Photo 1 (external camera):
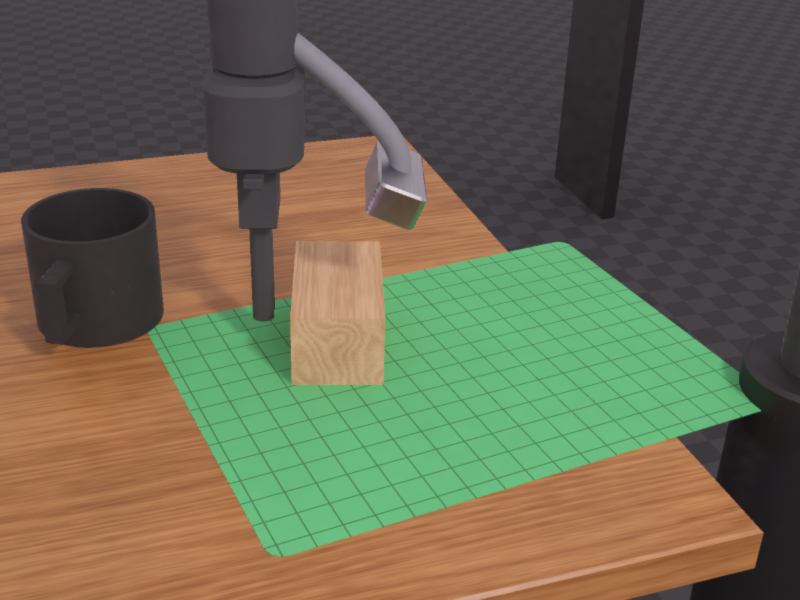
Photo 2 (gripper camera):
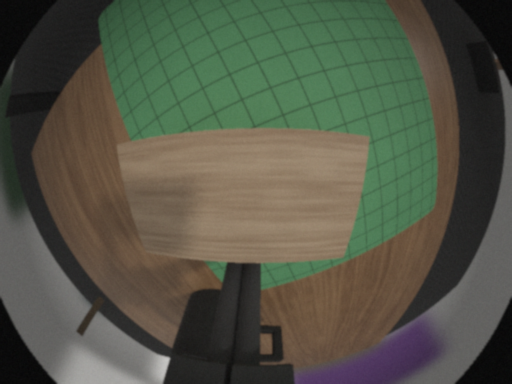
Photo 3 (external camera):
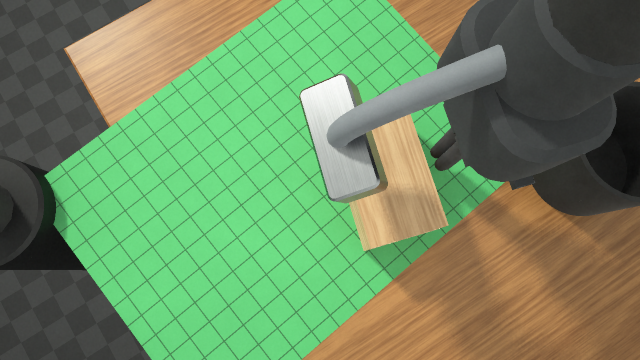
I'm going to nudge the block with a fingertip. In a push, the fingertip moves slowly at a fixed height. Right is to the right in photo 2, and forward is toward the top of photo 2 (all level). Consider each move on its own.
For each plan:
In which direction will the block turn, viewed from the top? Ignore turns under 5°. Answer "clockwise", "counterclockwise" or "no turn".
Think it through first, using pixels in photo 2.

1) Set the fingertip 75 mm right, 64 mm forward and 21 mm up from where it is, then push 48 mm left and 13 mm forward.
Center of mass: [240, 186]
Path: [394, 171] to [308, 133]
Looking along the push, its line passes 34 mm right of the center of mass.
Pushing on the right turns it counterclockwise.
Answer: counterclockwise

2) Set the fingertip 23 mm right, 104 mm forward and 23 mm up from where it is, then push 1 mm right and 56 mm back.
Center of mass: [240, 186]
Path: [297, 62] to [294, 204]
Looking along the push, its line passes 24 mm left of the center of mass.
Pushing on the left turns it clockwise.
Answer: clockwise

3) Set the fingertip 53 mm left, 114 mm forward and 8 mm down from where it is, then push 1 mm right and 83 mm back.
Center of mass: [240, 186]
Path: [156, 79] to [168, 205]
Looking along the push, its line passes 51 mm right of the center of mass.
Pushing on the right turns it counterclockwise.
Answer: counterclockwise
